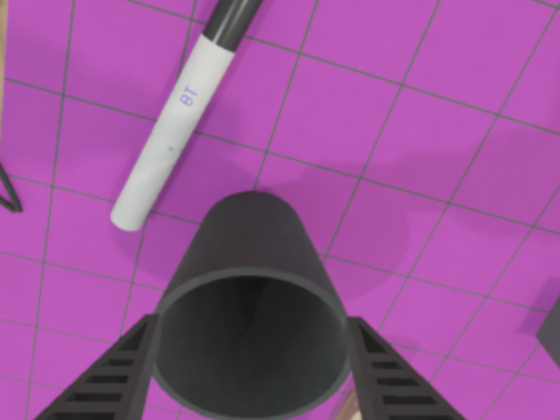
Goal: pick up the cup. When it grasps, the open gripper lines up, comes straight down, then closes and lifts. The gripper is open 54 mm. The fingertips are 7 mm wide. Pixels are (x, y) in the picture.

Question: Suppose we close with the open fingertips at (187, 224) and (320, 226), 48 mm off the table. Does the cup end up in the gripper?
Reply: No.
